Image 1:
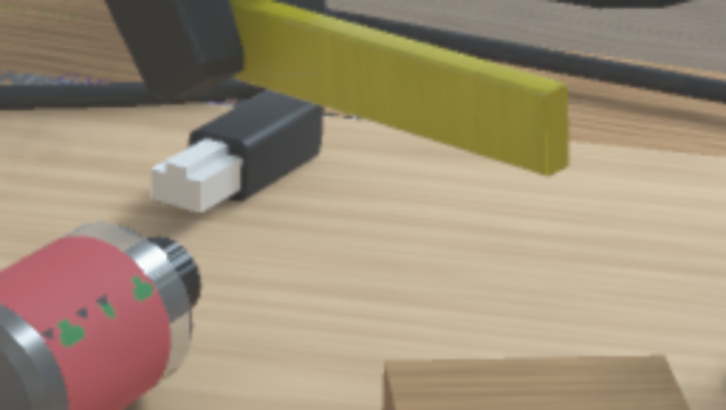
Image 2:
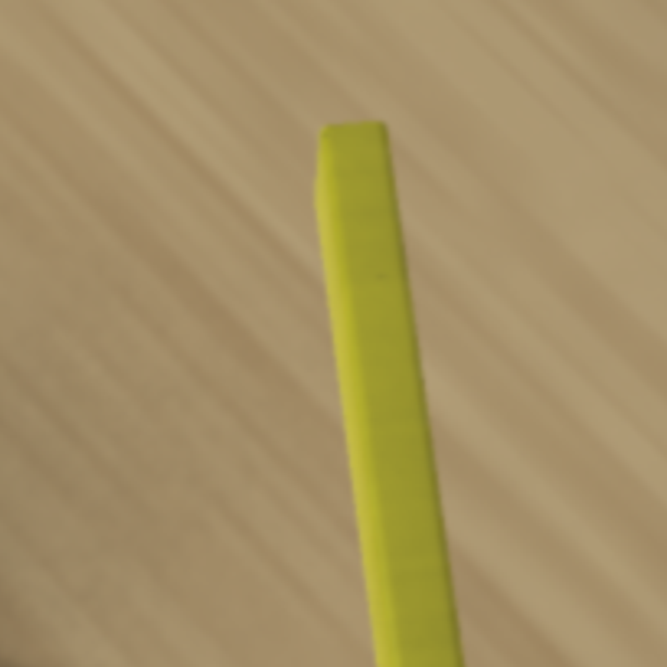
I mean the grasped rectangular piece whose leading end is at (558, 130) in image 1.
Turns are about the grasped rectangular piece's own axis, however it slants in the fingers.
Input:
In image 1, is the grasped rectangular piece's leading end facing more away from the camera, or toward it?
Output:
Toward
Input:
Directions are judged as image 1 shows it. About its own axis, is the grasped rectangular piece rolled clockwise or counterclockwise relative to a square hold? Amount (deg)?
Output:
5° counterclockwise
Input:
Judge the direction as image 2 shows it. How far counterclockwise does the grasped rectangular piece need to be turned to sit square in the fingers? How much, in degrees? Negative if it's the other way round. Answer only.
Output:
+5
